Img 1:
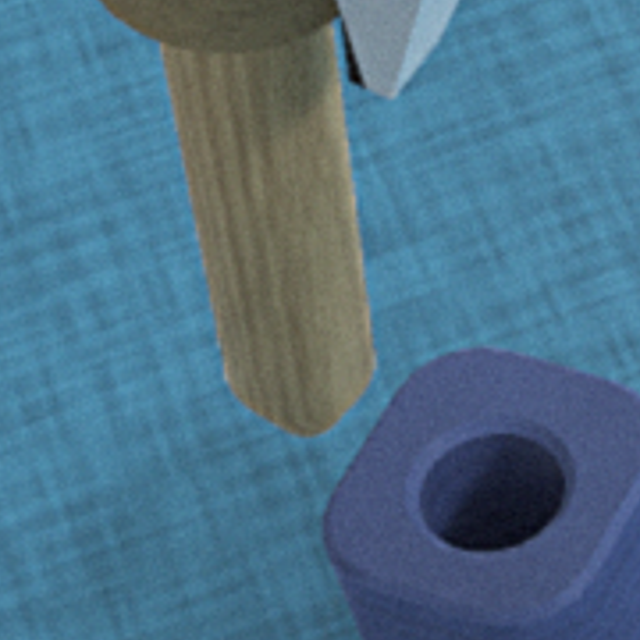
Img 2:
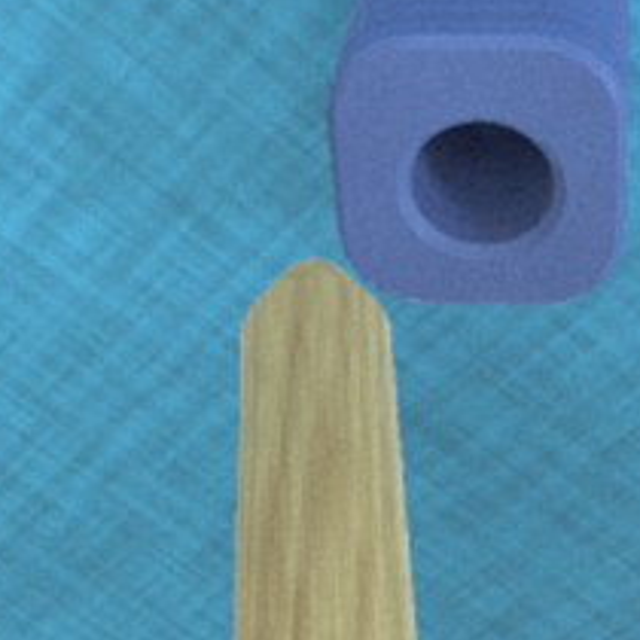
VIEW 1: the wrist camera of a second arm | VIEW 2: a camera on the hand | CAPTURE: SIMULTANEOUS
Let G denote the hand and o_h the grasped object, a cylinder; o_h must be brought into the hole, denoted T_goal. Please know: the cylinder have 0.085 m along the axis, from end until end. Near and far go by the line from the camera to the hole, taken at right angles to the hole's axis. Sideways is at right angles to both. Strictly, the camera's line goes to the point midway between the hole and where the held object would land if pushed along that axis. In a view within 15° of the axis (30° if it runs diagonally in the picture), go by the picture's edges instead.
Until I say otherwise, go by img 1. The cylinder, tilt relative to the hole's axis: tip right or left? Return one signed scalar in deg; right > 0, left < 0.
-7
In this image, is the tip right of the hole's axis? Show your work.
Tip at (307, 409), hole at (489, 485)
Gap along the axis ≈ 10.2 mm
Pushed straight in, it lands at (332, 474)
Its miss has a component of 144.4 px left
Scale that way ≈ 10.64 px/mm
Offset = 144.4 / 10.64 = 13.6 mm
Answer: No
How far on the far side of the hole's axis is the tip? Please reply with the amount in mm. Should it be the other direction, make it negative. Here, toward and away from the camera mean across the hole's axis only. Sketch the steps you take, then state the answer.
Img 1: tip at (307, 409), hole at (489, 485)
Img 2: tip at (314, 284), hole at (480, 190)
Let g be the gap along the axis, d the offset away from img 1's camera, and s the offset to the right in img 1
s ≈ -13.6 mm
In img 1 it looks 11.7 mm out along the axis: 0.61 g + 0.79 d + 0.03 s = 11.7
In img 2 it looks 10.8 mm out along the axis: 0.54 g - 0.51 d - 0.66 s = 10.8
Solving: g = 10.3 mm, d = 7.4 mm
Answer: 7.4
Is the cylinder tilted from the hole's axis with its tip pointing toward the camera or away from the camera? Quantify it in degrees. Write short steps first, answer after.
If it were straight, the cylinder would be seen about 40° from end-on
It's seen about 33° from end-on
Its rear end leans 40 - 33 = 7° toward the camera, so its tip points away from the camera
Answer: Away, 7 degrees
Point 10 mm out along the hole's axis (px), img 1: (469, 422)
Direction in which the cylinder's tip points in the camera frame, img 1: [-0.11, 0.50, 0.86]
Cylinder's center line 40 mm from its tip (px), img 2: (323, 591)
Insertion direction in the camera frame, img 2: [0.11, -0.63, 0.77]
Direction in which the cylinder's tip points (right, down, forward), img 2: [-0.05, -0.63, 0.77]
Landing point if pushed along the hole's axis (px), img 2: (330, 224)
